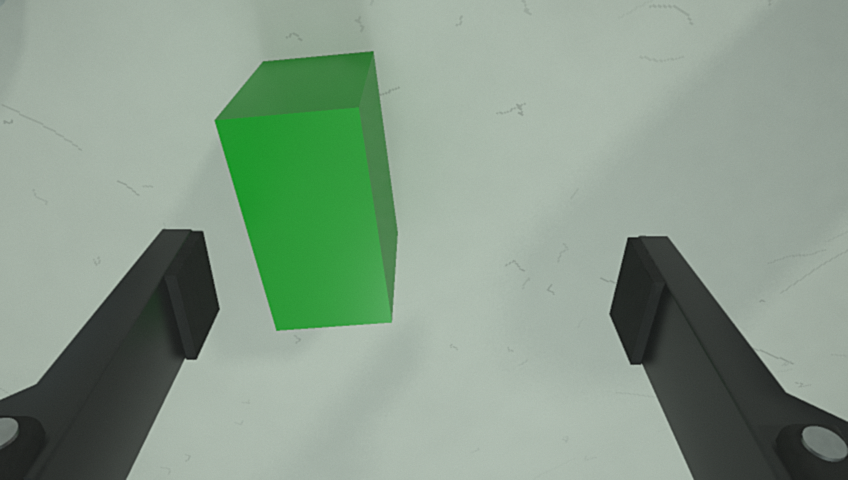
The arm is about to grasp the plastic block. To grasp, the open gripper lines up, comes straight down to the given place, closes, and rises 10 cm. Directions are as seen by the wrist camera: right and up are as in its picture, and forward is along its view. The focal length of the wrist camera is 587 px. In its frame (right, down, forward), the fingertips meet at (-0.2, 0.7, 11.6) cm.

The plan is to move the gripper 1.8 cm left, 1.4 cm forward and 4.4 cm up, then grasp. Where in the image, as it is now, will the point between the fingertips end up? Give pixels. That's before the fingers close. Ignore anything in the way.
(336, 72)

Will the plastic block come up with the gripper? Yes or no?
Yes
